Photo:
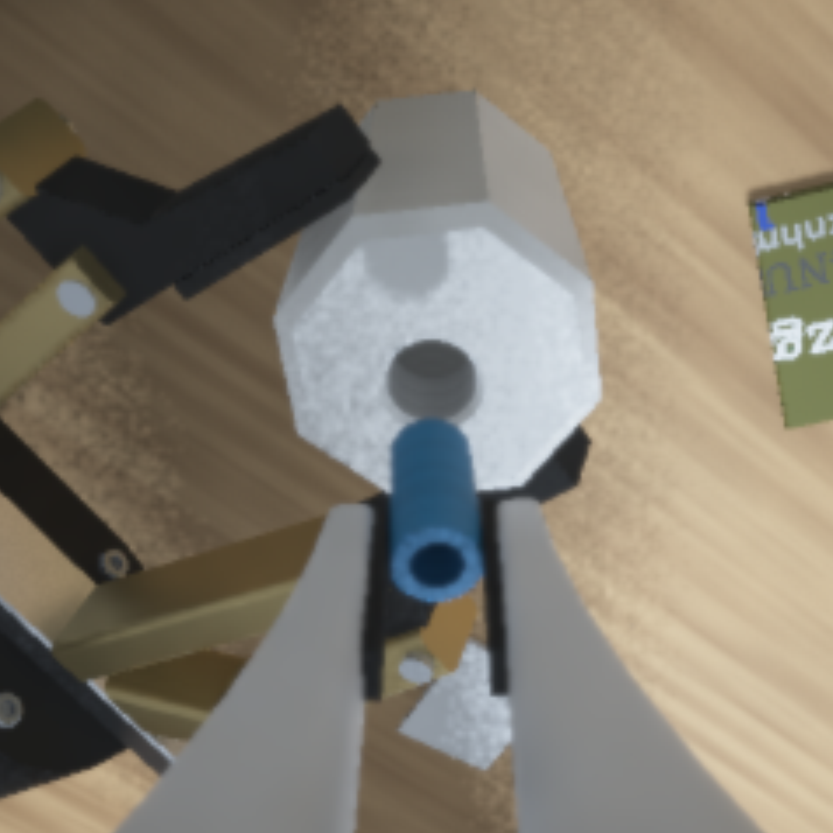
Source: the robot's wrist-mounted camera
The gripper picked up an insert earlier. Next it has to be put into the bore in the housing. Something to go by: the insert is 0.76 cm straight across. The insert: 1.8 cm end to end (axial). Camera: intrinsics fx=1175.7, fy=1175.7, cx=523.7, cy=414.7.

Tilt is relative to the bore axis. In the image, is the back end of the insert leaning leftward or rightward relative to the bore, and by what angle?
Rightward, 2°
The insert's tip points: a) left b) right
a
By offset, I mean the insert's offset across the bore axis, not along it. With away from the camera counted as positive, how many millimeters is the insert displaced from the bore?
2.0 mm
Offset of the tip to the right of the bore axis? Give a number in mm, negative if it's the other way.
0.0
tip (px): (430, 454)
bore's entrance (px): (431, 384)
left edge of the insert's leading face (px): (389, 454)
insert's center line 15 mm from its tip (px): (436, 546)
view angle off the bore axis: 26°
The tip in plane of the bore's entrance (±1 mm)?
no
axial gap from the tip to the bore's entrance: 10.9 mm
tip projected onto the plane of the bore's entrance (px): (431, 401)
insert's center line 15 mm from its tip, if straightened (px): (429, 542)
